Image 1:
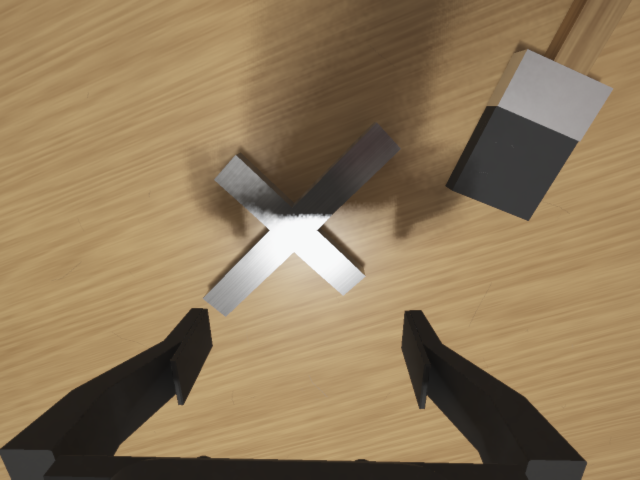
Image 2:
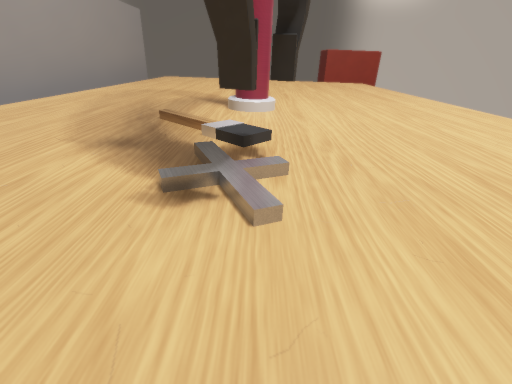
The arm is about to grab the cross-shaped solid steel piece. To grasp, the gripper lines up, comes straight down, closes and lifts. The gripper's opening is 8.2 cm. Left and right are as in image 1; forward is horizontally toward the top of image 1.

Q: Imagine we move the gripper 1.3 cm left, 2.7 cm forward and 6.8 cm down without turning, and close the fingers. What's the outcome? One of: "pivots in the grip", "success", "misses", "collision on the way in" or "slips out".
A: success

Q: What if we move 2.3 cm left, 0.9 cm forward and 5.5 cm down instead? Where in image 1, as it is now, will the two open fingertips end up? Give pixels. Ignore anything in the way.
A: [199, 256] and [343, 257]

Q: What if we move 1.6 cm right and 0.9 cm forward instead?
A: [247, 309] and [444, 311]

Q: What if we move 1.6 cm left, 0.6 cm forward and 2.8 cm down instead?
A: [195, 283] and [360, 284]

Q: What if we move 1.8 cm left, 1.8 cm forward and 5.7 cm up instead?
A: [63, 393] and [379, 398]

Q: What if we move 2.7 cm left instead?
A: [150, 326] and [339, 328]

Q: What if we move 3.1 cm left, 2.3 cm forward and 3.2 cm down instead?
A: [163, 248] and [329, 249]

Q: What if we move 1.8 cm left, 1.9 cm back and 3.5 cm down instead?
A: [202, 319] and [353, 320]

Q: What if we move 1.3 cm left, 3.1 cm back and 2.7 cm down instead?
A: [209, 346] and [362, 348]
